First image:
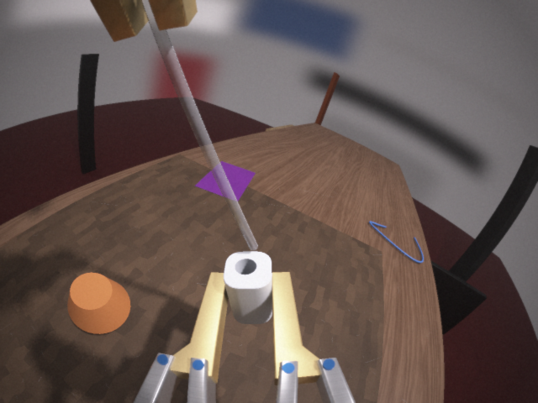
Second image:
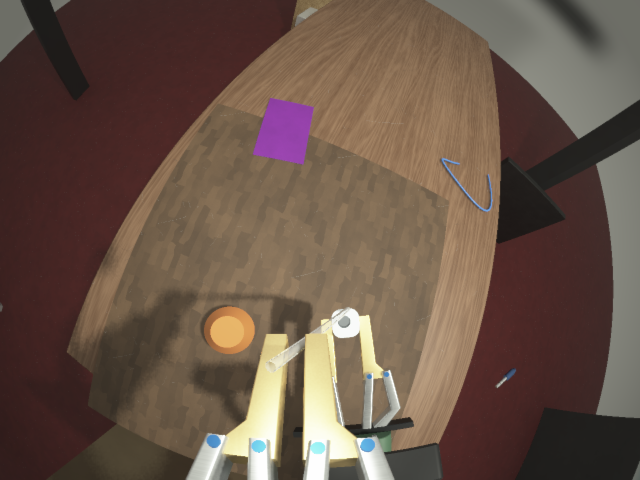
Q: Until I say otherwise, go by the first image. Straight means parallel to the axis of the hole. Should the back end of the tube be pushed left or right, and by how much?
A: Right, 15°

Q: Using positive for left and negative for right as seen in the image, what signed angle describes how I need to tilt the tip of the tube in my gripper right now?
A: 15°

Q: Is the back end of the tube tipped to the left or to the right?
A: left

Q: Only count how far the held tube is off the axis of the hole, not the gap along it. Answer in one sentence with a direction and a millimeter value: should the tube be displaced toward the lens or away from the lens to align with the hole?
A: It should be displaced 9.6 mm toward the lens.

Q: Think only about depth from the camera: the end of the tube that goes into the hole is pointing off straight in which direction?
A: Away from the camera

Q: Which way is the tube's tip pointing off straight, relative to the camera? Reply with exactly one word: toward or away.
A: away

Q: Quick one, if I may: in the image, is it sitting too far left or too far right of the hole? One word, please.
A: right
